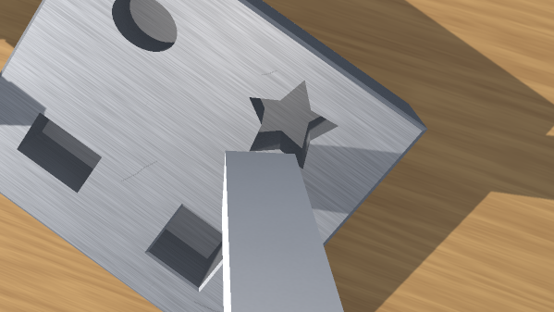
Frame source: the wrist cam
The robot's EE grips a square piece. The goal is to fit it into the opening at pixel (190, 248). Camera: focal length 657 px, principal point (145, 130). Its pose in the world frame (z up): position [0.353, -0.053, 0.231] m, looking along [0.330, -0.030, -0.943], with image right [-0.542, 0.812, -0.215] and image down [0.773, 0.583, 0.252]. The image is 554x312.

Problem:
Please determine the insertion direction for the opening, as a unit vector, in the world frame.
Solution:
[0.00, 0.00, -1.00]
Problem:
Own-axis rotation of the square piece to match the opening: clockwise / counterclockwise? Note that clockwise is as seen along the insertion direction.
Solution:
Clockwise
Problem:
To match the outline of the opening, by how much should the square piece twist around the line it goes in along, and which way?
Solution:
Clockwise, 32°.
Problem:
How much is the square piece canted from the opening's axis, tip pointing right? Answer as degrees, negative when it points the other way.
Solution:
-7
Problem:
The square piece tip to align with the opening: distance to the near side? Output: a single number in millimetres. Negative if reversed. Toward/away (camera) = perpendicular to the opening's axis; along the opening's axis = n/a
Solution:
-32
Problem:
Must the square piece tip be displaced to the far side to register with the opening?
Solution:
Yes
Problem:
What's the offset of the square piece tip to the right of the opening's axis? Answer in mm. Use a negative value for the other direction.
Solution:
+14
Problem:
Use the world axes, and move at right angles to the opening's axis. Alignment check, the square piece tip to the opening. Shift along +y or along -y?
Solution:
-y
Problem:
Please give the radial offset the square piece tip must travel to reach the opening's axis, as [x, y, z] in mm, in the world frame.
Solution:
[34.9, -1.7, 0.0]
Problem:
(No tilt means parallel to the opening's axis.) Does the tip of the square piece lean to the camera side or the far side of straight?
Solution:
It leans to the camera side, by 3°.
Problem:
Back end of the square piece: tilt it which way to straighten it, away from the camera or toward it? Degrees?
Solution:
Toward the camera, 3°
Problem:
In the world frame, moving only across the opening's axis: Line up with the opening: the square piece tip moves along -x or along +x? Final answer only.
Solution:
+x
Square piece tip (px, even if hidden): (257, 182)
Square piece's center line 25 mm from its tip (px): (263, 221)
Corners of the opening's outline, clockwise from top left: (182, 206), (235, 244), (198, 289), (147, 252)
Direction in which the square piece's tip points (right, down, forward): [0.10, -0.33, 0.94]
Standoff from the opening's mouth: 11 mm
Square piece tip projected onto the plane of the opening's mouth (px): (259, 171)
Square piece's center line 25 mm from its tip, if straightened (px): (252, 214)
